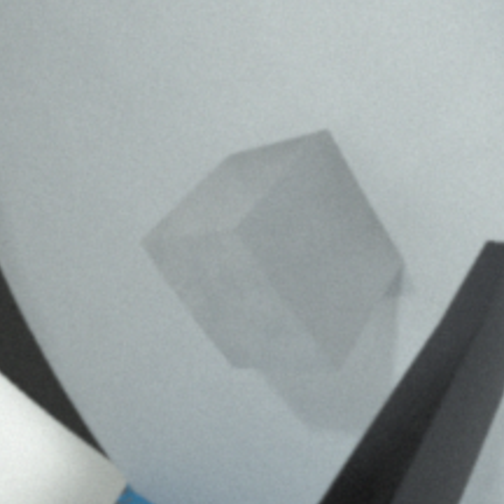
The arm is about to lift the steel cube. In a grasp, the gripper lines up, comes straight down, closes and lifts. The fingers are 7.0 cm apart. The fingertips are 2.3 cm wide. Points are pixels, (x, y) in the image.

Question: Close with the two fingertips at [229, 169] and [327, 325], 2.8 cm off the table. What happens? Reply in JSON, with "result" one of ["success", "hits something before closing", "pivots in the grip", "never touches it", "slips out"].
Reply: {"result": "success"}
